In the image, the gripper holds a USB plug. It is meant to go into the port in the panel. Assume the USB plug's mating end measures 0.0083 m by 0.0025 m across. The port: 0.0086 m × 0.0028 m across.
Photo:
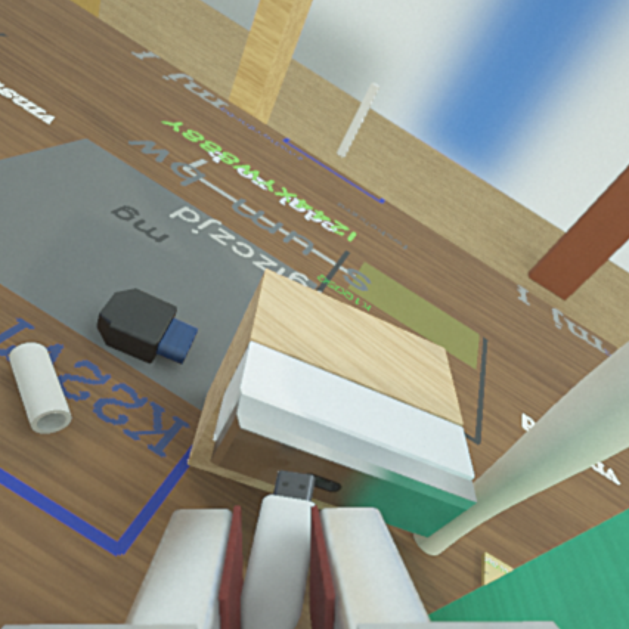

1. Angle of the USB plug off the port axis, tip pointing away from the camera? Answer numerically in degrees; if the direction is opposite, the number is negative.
-9
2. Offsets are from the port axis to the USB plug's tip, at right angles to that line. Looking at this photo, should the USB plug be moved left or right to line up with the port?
It should be moved right.
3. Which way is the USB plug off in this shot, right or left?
It's off to the left.
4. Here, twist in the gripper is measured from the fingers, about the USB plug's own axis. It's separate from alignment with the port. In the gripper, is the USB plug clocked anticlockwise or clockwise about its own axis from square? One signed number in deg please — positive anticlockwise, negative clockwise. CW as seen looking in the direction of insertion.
2
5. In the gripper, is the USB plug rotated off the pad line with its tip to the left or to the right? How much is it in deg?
Right, 12°
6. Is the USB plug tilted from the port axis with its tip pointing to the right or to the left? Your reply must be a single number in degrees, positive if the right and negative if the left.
6
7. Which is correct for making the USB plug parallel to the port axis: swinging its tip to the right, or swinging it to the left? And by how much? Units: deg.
Left, 6°
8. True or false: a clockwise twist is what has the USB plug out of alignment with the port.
False
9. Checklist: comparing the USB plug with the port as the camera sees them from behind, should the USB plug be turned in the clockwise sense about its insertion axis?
Yes
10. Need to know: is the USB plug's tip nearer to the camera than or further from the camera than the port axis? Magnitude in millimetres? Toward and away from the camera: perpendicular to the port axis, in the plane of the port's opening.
Nearer, 8 mm
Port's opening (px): x=321, y=482
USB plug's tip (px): x=296, y=474
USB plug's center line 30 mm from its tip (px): x=268, y=617
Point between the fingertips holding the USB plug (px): x=276, y=559
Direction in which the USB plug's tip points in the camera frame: [0.20, -0.80, 0.57]
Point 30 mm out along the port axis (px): x=316, y=609
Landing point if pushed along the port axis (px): x=297, y=459
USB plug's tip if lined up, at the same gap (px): x=320, y=497
